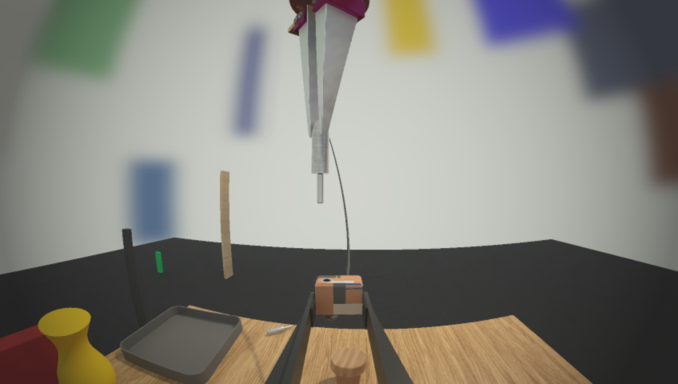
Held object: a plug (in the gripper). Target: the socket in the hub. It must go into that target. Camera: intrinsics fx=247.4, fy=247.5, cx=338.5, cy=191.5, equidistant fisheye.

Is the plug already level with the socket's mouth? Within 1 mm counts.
no
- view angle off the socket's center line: 68°
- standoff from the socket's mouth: 48.9 mm
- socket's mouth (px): (326, 280)
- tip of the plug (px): (320, 203)
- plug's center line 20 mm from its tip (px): (320, 170)
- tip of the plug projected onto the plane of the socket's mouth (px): (321, 279)
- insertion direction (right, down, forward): [0.00, 1.00, 0.03]
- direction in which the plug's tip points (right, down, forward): [0.00, 1.00, 0.00]
